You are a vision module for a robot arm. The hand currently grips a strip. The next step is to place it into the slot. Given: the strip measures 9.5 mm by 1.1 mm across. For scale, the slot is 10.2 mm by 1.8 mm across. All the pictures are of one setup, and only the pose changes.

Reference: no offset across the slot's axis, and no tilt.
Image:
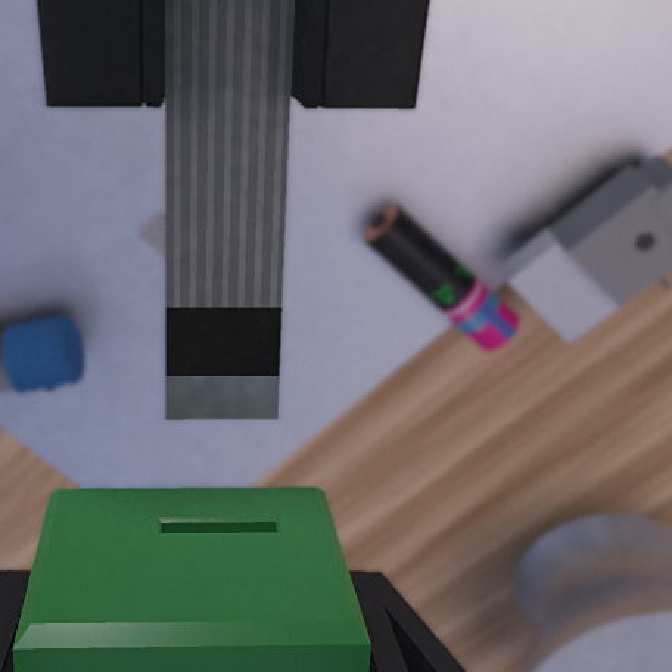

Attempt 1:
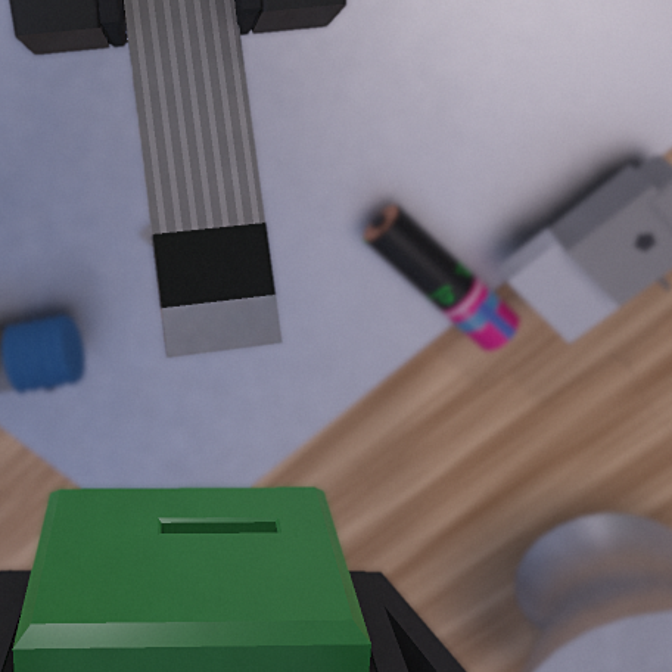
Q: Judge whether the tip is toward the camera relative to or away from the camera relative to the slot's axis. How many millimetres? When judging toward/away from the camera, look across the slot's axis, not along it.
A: toward, 1 mm
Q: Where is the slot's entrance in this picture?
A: (219, 525)
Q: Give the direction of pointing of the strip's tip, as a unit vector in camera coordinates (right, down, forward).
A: [0.13, 0.99, -0.09]

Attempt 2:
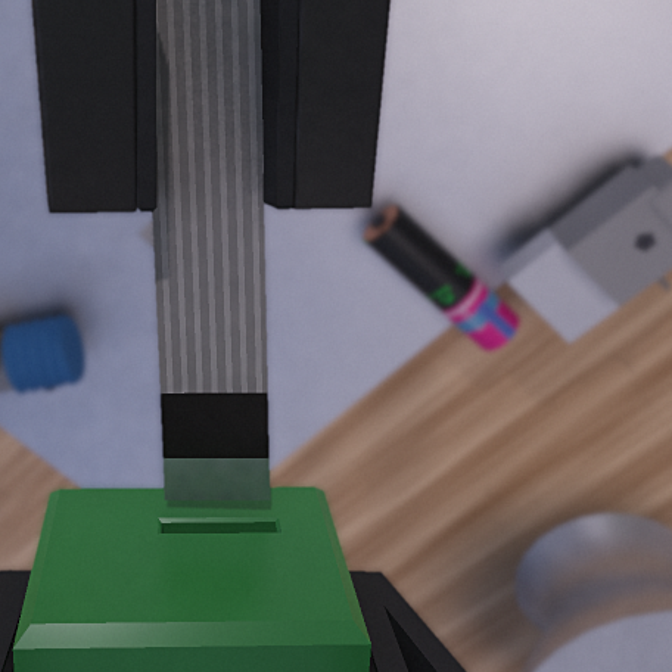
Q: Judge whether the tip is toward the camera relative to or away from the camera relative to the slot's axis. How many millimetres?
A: away, 2 mm
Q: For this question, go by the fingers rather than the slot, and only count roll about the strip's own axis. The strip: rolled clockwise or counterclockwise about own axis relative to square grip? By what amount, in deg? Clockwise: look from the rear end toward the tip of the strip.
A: clockwise, 15°
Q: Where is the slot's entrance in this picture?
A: (219, 525)
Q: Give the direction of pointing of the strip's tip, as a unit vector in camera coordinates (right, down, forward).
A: [0.03, 0.98, 0.18]

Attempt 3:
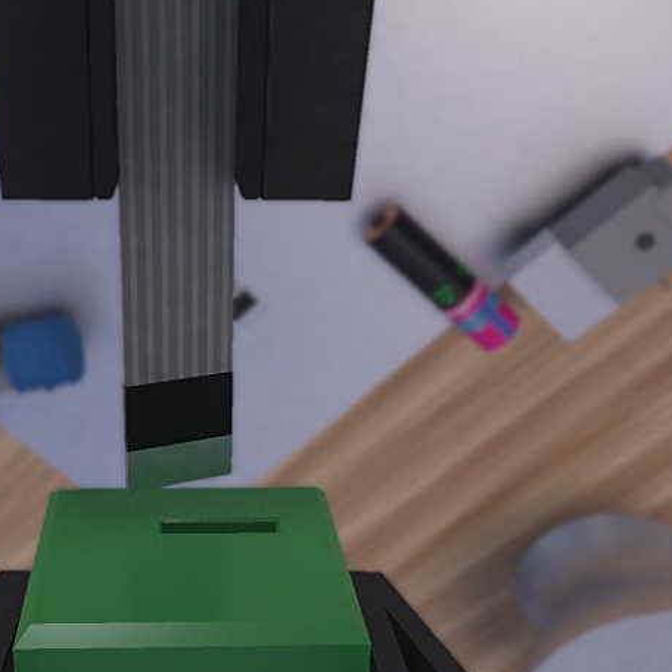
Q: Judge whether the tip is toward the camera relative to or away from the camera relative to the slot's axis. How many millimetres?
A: away, 1 mm
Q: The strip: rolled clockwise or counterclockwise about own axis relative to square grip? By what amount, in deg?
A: counterclockwise, 17°
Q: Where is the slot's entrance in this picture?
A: (219, 525)
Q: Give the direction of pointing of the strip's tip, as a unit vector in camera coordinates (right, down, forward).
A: [0.00, 0.95, 0.31]

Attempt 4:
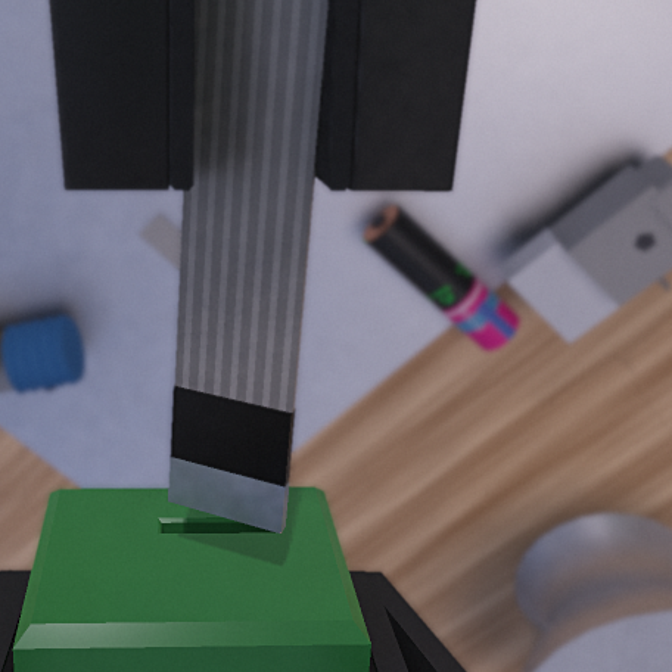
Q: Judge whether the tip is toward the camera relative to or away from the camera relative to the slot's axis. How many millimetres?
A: toward, 7 mm
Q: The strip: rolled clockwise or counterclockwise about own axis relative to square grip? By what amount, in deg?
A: clockwise, 25°
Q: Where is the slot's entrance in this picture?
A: (219, 525)
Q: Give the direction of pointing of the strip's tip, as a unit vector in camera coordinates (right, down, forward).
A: [-0.05, 0.96, 0.28]

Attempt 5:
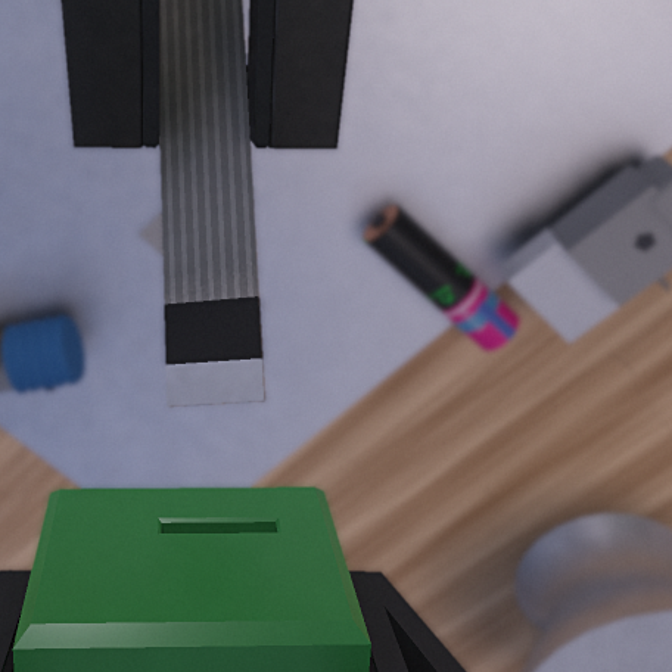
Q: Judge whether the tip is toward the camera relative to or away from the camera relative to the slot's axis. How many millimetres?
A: away, 9 mm
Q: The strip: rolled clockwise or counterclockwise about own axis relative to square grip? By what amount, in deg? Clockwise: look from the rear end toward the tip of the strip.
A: clockwise, 16°
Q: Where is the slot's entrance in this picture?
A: (219, 525)
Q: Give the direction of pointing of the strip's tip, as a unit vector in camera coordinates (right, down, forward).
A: [0.04, 0.97, -0.24]

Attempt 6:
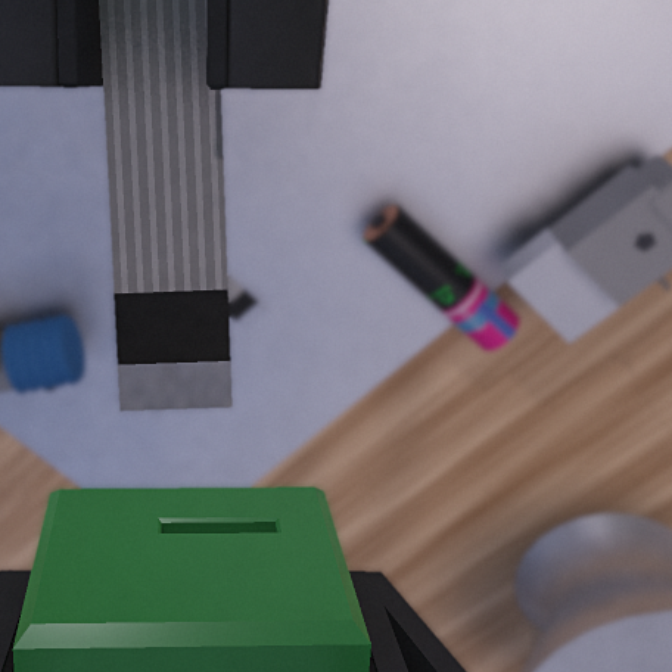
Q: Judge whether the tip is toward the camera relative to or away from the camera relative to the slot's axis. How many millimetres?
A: 0 mm
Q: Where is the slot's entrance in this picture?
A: (219, 525)
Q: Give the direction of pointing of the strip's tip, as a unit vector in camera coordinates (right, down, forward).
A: [0.04, 0.99, 0.11]

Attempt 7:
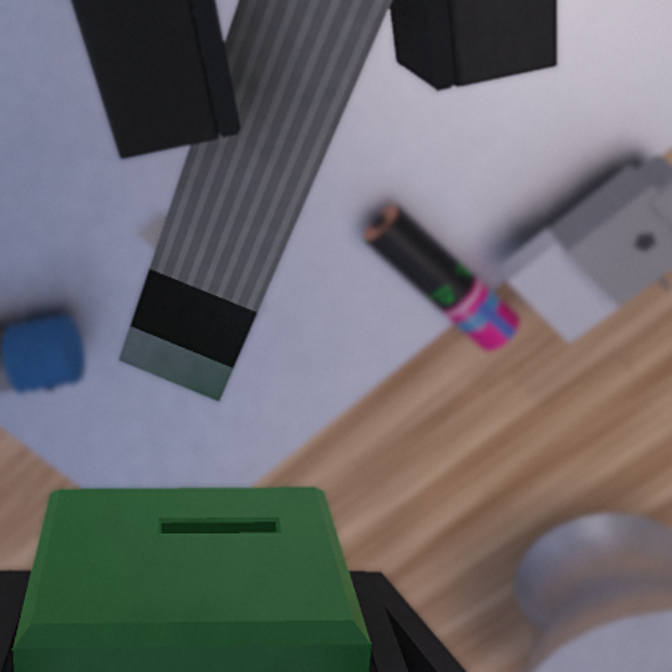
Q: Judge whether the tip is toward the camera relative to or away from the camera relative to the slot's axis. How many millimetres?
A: away, 3 mm
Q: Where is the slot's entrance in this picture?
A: (219, 525)
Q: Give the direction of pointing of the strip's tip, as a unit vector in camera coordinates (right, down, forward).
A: [-0.29, 0.80, 0.53]
